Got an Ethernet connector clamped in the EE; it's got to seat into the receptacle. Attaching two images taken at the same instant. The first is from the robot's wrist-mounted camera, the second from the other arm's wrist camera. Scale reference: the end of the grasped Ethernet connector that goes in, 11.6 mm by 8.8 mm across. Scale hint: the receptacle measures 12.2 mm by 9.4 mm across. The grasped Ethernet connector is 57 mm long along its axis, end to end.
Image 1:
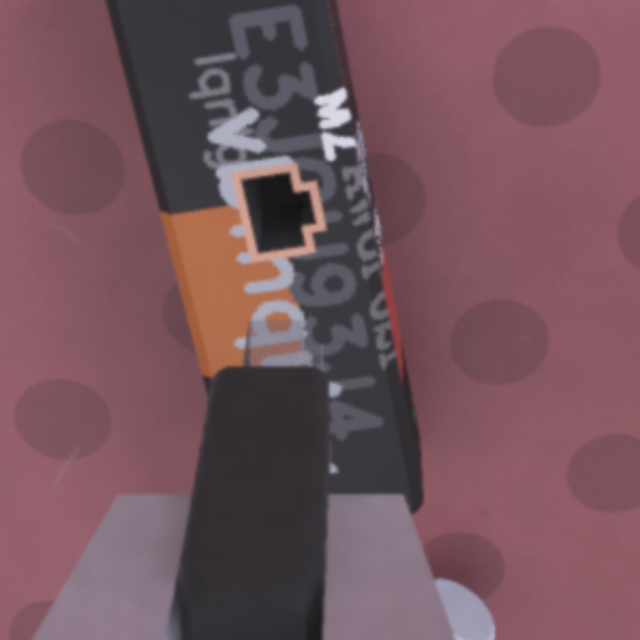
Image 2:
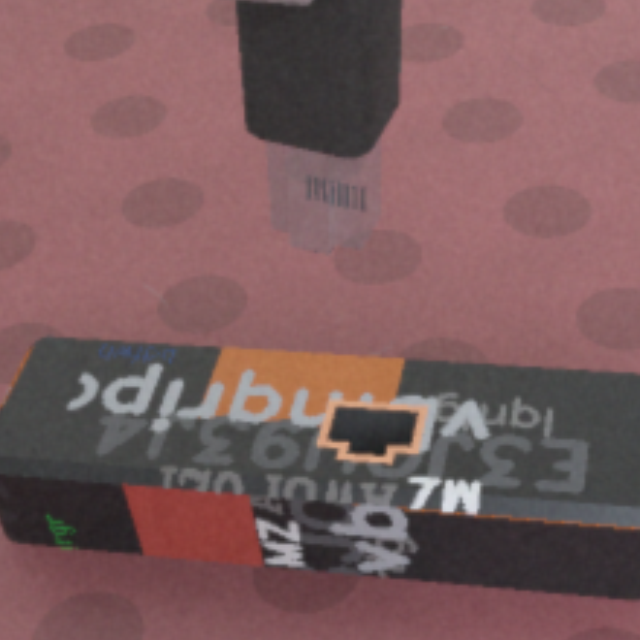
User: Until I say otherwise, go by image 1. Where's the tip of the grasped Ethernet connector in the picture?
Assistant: (277, 361)

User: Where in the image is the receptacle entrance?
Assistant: (273, 213)

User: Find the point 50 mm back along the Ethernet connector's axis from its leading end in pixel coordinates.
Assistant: (254, 612)

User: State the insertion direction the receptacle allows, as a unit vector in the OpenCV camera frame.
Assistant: [0.00, -0.42, 0.91]

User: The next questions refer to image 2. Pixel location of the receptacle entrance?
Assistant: (372, 426)

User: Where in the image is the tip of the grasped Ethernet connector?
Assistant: (326, 224)

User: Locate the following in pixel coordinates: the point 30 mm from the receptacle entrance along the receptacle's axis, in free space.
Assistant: (355, 255)

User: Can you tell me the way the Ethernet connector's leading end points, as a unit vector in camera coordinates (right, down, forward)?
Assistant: [0.01, 0.61, 0.79]

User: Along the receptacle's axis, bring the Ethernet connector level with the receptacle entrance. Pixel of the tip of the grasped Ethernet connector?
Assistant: (351, 434)

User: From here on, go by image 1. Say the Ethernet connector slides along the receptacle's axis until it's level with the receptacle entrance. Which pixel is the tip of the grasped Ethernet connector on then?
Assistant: (290, 228)

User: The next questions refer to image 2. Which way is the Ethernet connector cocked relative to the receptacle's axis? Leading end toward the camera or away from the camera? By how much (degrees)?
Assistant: away, 3 degrees

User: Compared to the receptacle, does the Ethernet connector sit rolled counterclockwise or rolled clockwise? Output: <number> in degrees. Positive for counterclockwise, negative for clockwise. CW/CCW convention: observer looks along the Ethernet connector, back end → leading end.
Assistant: -10

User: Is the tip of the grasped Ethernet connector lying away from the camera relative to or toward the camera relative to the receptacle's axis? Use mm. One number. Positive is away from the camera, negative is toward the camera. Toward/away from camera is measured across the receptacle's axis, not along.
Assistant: -1.1

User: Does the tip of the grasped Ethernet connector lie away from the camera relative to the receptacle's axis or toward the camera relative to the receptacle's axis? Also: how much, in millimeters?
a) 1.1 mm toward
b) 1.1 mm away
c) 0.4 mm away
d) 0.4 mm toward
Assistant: a

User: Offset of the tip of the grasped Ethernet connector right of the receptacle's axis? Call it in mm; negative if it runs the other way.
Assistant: -3.2

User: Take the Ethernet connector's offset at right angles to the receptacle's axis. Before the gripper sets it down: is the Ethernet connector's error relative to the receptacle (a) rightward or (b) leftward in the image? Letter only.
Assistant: b

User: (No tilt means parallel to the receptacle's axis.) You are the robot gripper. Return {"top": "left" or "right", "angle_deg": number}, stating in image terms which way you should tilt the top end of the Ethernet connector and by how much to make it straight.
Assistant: {"top": "left", "angle_deg": 4}
